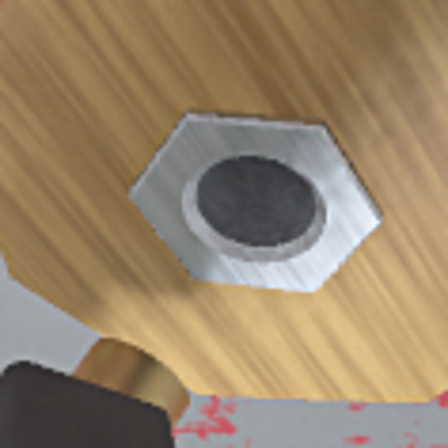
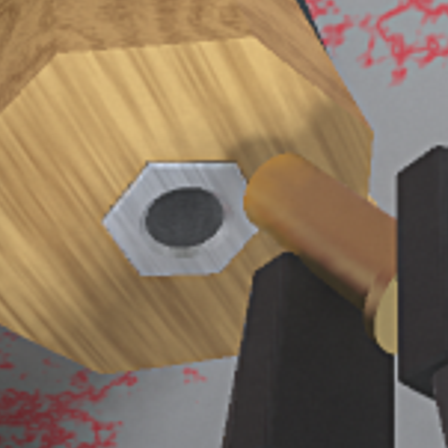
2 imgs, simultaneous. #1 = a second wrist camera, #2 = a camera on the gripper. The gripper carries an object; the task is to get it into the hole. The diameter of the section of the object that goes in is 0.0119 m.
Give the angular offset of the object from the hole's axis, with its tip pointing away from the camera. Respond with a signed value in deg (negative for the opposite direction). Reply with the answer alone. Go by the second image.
1
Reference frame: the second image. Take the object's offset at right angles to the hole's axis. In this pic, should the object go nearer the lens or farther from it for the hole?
Farther
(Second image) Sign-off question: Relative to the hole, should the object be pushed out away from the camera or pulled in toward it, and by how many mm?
Out away from the camera, 10 mm
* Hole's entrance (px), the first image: (253, 211)
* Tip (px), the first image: (140, 375)
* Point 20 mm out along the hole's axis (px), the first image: (216, 364)
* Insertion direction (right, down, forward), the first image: [0.31, -0.58, 0.76]
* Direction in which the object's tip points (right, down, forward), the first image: [0.58, -0.64, 0.51]
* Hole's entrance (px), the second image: (186, 223)
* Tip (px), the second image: (279, 191)
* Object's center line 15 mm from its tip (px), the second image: (347, 241)
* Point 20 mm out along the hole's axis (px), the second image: (213, 315)
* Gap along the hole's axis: 11 mm
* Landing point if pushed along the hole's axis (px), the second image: (260, 146)
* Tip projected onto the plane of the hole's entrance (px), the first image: (164, 299)
